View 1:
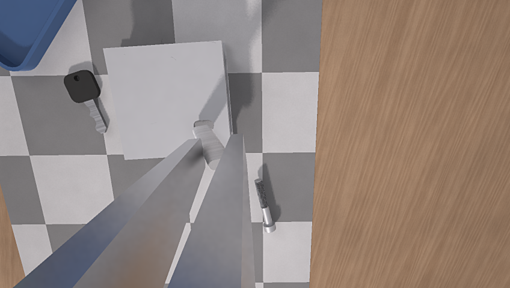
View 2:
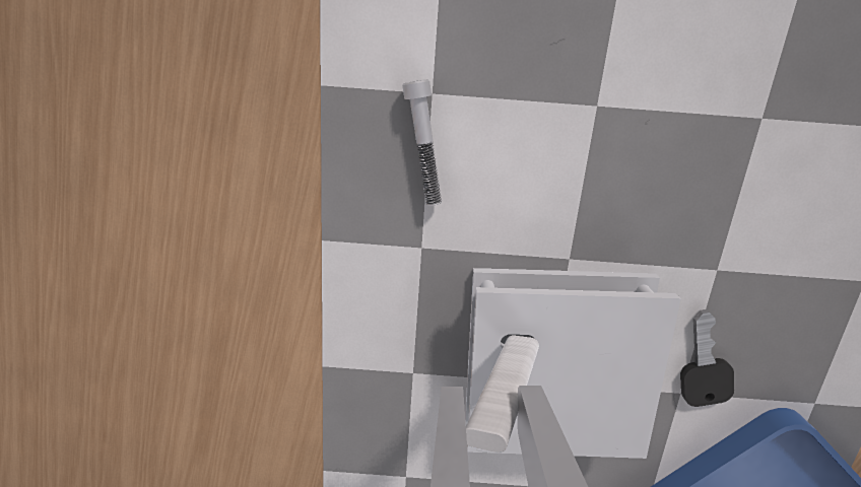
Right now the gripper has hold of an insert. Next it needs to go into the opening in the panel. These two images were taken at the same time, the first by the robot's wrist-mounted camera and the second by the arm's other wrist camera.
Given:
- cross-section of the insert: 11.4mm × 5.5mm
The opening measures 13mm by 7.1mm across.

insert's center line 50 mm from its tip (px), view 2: (490, 424)
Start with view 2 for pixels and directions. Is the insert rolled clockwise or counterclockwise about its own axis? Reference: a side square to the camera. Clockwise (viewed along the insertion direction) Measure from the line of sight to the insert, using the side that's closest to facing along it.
counterclockwise
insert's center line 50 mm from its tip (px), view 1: (217, 158)
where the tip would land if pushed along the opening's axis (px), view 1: (202, 128)
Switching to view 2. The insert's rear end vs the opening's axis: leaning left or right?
left
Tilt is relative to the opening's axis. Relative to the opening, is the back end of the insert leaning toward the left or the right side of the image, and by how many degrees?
Toward the left side, 16 degrees
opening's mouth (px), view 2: (518, 343)
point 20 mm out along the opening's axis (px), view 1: (197, 133)
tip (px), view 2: (522, 343)
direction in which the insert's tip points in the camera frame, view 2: [0.34, -0.24, 0.91]
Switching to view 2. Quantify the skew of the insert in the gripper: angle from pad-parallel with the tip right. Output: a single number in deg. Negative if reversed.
18
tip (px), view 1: (201, 129)
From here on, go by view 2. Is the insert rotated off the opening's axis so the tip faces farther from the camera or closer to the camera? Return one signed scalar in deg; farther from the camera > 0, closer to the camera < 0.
10
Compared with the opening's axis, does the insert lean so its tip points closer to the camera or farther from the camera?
farther
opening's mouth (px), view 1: (203, 125)
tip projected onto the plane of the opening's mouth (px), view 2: (521, 338)
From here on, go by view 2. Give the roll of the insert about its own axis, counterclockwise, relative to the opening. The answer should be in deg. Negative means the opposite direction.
3
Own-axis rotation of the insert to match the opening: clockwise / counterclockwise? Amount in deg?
clockwise, 3 degrees
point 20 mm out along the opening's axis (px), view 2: (527, 376)
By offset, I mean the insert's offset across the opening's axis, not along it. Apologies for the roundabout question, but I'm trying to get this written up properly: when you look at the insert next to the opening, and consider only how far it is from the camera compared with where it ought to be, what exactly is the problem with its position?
It's too close to the camera
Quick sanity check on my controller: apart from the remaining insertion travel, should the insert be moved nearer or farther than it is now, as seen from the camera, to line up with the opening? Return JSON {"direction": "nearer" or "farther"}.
{"direction": "farther"}
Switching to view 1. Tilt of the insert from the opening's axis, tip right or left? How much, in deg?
left, 19 degrees
